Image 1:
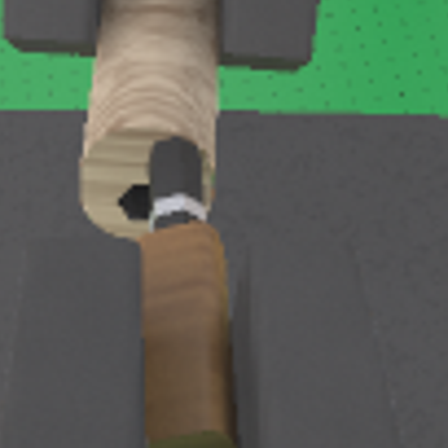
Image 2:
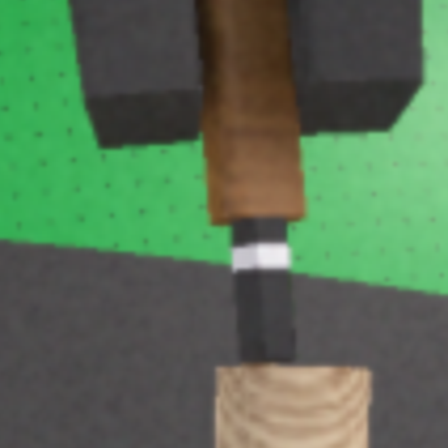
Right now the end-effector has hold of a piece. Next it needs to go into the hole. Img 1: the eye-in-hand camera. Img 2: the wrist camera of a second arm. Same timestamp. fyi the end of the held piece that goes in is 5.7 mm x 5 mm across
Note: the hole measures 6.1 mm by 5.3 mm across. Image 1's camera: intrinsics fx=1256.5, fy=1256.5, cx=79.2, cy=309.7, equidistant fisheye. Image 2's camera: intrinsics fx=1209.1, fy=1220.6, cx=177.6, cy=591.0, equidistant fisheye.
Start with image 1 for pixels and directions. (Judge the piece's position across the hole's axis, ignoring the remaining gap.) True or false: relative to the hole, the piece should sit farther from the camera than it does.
True
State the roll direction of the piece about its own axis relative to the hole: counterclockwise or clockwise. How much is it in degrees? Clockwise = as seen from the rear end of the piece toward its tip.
Hard to tell from this view: somewhere between 9 degrees counterclockwise and 38 degrees counterclockwise. A closer look or another angle would help.
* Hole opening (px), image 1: [146, 203]
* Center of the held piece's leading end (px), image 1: [173, 153]
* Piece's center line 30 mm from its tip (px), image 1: [186, 397]
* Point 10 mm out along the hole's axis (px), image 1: [140, 273]
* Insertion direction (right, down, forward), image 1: [0.09, -0.77, 0.63]
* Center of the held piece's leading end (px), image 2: [269, 362]
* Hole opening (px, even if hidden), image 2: [288, 369]
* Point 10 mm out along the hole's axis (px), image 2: [289, 265]
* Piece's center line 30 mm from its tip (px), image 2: [242, 40]
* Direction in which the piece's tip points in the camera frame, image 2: [0.07, 0.99, 0.14]
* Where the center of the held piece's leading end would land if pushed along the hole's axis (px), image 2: [268, 366]
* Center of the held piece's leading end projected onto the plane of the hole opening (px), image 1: [174, 151]
